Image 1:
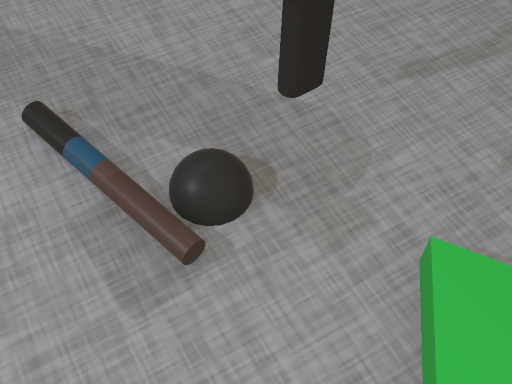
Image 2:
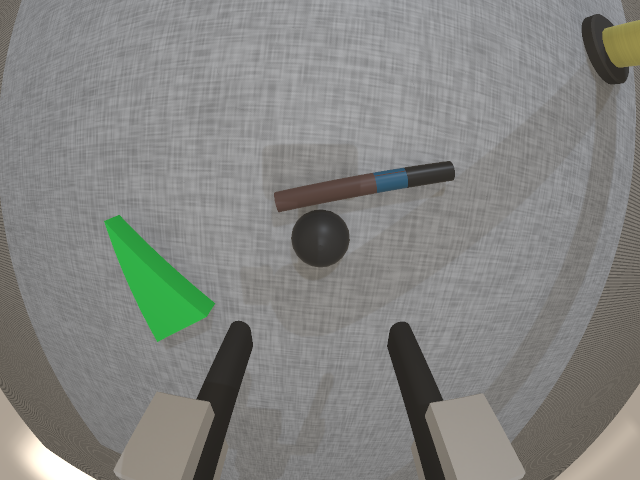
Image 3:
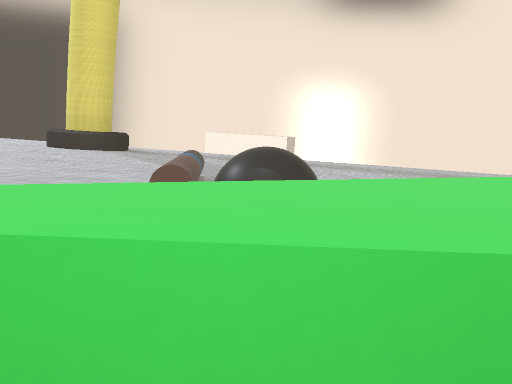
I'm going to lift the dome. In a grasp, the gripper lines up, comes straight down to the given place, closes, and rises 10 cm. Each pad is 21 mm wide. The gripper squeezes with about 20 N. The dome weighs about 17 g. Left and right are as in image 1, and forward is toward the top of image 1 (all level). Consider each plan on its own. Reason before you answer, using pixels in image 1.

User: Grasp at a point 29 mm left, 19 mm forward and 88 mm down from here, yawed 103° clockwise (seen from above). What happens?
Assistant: Open fingertips: [133, 149] and [250, 116]
Their height above the table: 13 mm
Way in: clear.
Between the pads: nothing. They close 4 mm to the side of it.
Answer: The fingers miss it, and close on air.

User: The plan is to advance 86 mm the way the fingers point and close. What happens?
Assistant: Open fingertips: [209, 117] and [281, 199]
Their height above the table: 15 mm
Way in: clear.
The fingers overlap it by 6 mm from their tips.
They meet a corner or a slope.
That's too steep for friction to hold.
Answer: It slips out as the fingers close.
